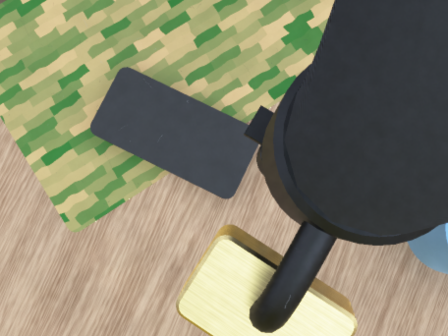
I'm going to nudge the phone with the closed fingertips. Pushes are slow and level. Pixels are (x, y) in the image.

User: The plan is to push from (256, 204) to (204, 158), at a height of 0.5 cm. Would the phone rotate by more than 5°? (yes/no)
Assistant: no
